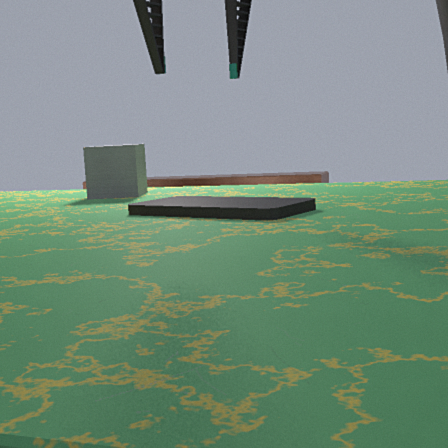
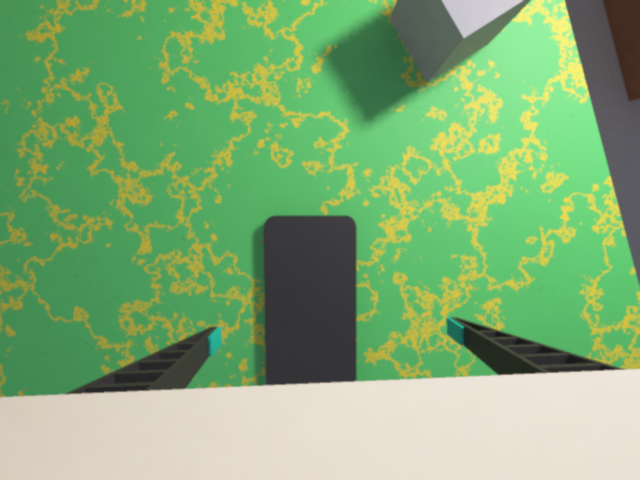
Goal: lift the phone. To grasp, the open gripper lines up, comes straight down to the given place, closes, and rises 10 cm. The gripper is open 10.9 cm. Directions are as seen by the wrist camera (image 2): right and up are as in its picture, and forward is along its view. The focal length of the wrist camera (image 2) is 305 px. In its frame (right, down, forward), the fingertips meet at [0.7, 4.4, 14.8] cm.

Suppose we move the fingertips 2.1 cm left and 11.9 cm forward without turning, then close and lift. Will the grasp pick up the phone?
Yes
